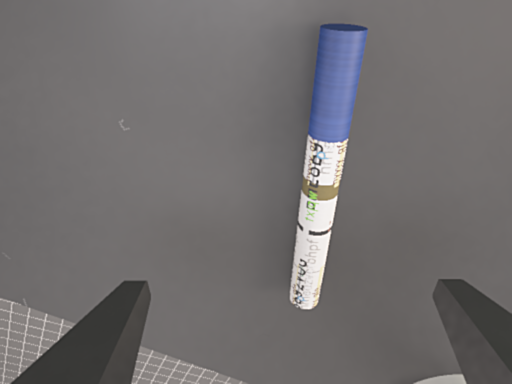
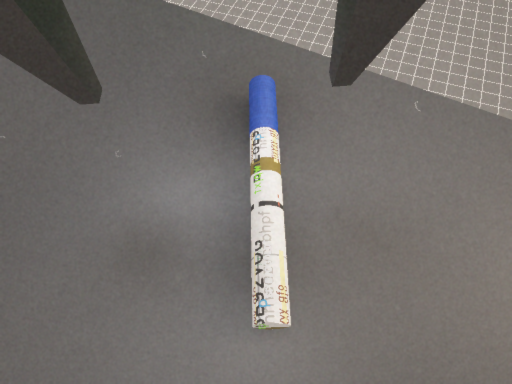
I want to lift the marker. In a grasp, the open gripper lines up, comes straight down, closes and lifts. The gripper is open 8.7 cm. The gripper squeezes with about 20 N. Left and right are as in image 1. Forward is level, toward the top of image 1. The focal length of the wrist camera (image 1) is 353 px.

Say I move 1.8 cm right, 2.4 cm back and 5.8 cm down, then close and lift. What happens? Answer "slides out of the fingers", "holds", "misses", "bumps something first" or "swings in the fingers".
holds

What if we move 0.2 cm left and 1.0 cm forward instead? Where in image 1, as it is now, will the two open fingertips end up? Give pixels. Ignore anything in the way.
[137, 263] and [439, 262]

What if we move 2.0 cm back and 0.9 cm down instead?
[164, 306] and [409, 305]
